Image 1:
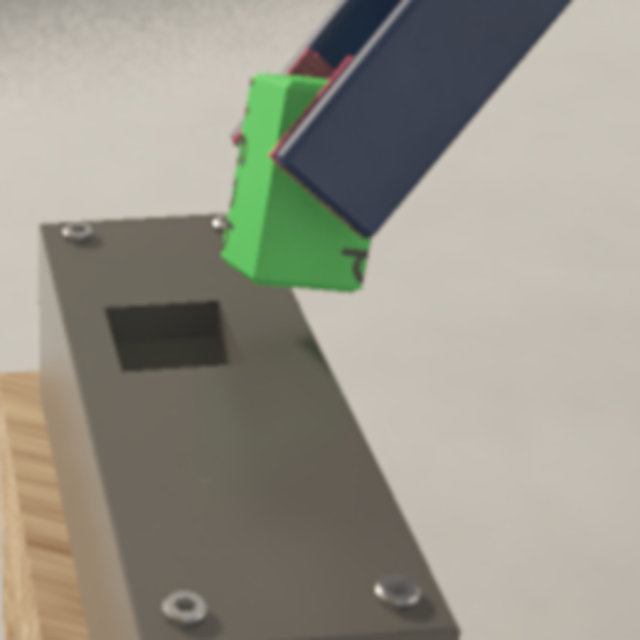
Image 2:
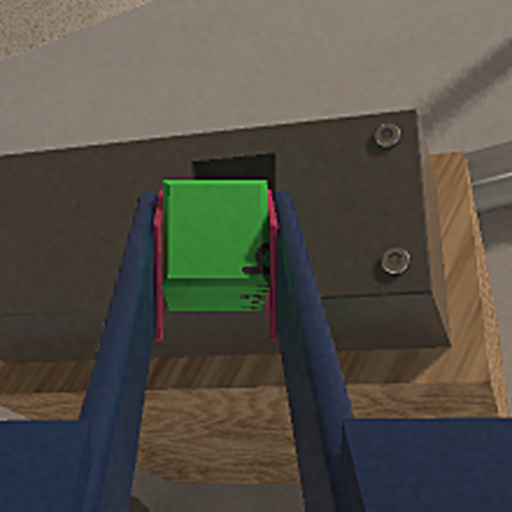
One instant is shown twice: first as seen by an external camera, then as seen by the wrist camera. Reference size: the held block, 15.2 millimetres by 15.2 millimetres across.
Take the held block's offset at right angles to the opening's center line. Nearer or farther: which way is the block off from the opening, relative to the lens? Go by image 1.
Farther
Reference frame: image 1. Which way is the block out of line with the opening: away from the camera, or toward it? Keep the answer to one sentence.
It is out of line away from the camera.
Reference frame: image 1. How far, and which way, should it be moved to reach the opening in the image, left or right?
15.1 mm left
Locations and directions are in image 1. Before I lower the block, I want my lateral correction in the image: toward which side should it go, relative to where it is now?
The left.
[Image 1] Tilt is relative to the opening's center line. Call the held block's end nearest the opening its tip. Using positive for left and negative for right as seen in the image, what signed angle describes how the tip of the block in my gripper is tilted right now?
4°
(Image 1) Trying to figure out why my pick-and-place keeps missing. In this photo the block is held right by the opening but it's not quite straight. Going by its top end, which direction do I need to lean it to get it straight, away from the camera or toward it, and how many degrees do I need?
Toward the camera, 20°
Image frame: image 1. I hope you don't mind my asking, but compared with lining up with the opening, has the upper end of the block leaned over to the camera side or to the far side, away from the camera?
Far side
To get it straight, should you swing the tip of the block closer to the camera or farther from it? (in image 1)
farther
